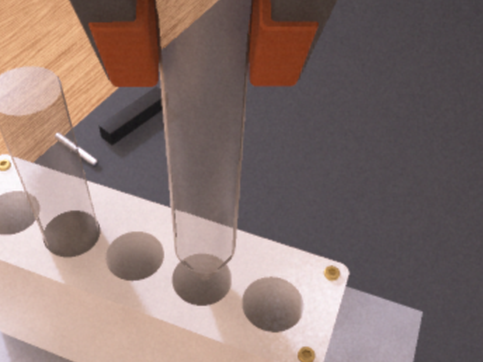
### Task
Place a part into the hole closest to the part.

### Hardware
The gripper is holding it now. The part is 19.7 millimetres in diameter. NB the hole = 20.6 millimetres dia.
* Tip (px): [205, 273]
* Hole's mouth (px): [201, 278]
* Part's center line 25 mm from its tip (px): [204, 232]
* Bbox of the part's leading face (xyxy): [198, 267, 212, 279]
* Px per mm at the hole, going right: 2.9
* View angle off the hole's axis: 30 degrees
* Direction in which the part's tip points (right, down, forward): [0.00, 0.61, 0.80]
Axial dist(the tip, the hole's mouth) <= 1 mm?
Yes
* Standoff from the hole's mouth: 0.2 mm
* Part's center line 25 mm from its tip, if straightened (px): [204, 232]
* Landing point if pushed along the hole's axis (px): [205, 273]
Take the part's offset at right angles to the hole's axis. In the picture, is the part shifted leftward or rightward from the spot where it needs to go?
It's shifted rightward.
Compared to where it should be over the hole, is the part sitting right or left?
right
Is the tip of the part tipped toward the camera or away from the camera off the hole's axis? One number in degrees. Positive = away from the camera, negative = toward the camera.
0
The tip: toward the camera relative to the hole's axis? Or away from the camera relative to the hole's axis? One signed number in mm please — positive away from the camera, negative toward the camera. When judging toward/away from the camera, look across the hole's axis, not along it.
1.9
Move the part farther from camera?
No
